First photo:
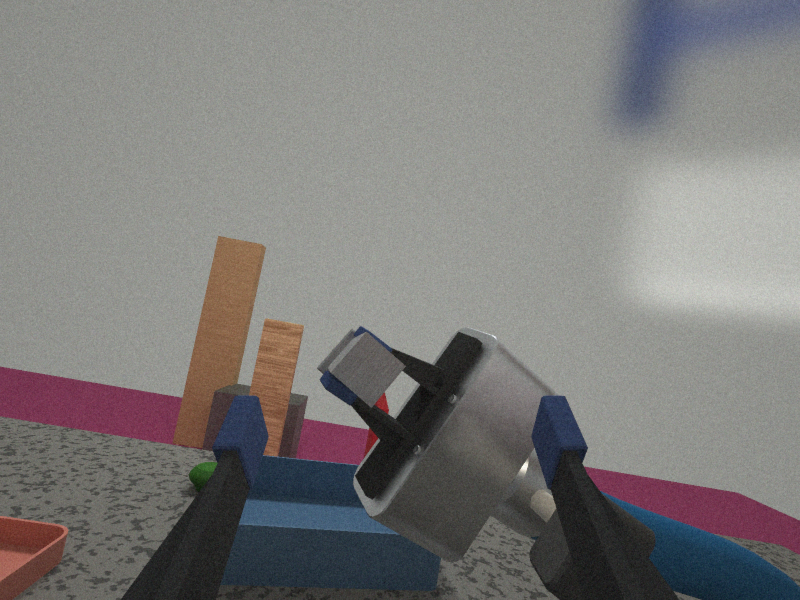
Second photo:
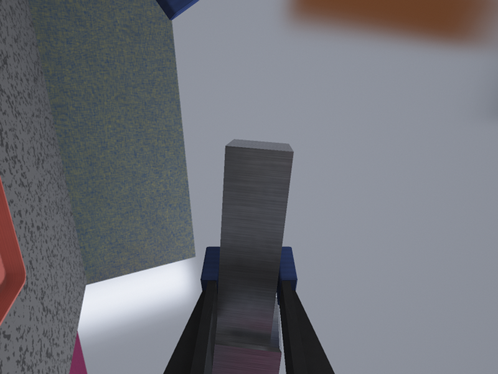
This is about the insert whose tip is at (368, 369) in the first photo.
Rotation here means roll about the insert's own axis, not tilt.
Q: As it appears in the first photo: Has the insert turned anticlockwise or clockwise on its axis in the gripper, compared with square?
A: clockwise
